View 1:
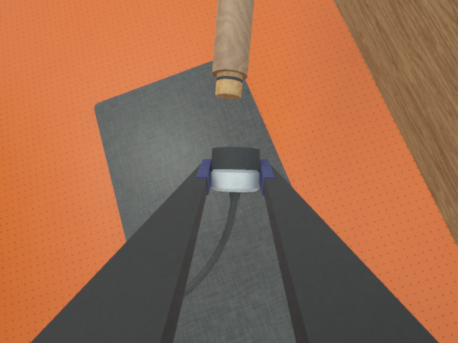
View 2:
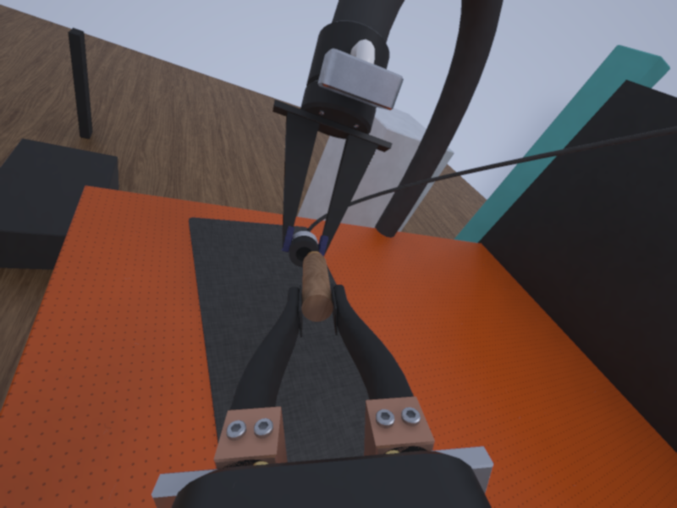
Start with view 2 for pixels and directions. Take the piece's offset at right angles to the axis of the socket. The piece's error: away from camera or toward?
Toward the camera.

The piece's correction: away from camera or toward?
Away from the camera.

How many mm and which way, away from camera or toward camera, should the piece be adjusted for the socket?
9.8 mm away from the camera.

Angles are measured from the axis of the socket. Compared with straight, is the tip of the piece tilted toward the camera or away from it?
The tip is tilted 7° away from the camera.

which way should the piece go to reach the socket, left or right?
left

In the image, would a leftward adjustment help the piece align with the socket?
Yes

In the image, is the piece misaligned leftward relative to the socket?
No
